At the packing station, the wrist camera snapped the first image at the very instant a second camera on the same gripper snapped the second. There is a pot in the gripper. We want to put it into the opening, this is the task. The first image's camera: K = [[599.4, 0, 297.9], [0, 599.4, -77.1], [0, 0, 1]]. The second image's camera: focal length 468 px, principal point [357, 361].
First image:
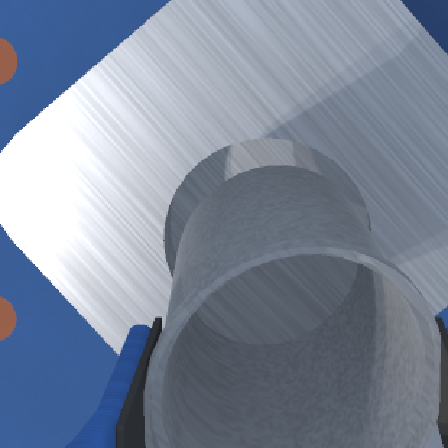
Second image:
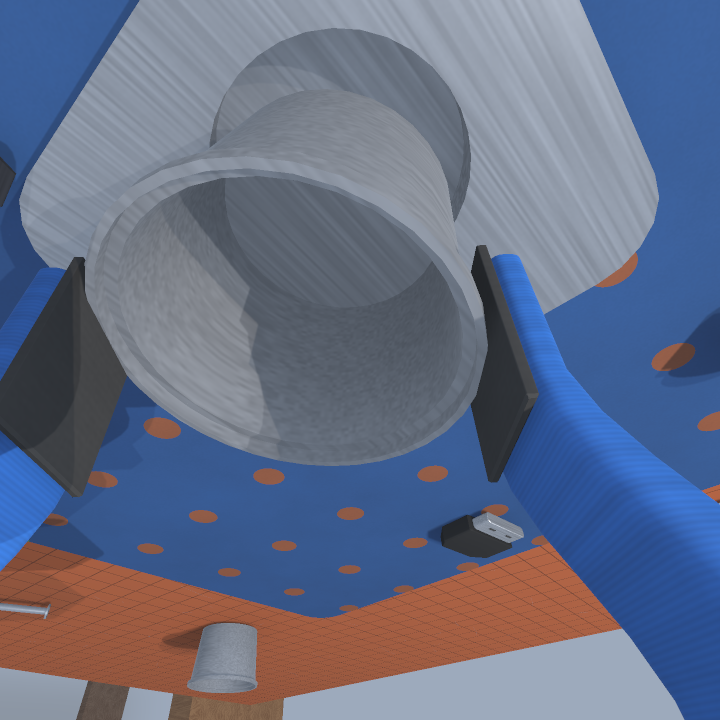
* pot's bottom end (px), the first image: [272, 256]
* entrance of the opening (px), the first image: [267, 239]
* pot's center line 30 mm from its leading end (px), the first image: [296, 377]
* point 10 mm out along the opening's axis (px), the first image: [265, 269]
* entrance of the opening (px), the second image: [341, 183]
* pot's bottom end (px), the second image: [333, 217]
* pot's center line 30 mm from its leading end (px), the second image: [290, 338]
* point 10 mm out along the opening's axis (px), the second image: [341, 211]
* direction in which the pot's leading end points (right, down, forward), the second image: [0.14, -0.70, 0.70]
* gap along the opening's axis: 8.6 mm
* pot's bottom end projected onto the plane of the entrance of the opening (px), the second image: [333, 193]
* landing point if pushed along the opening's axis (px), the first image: [274, 231]
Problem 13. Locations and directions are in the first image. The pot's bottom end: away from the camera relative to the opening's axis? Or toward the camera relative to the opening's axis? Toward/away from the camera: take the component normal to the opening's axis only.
toward
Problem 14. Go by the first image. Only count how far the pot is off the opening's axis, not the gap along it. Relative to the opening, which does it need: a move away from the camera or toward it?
away
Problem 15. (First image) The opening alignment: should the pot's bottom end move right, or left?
left
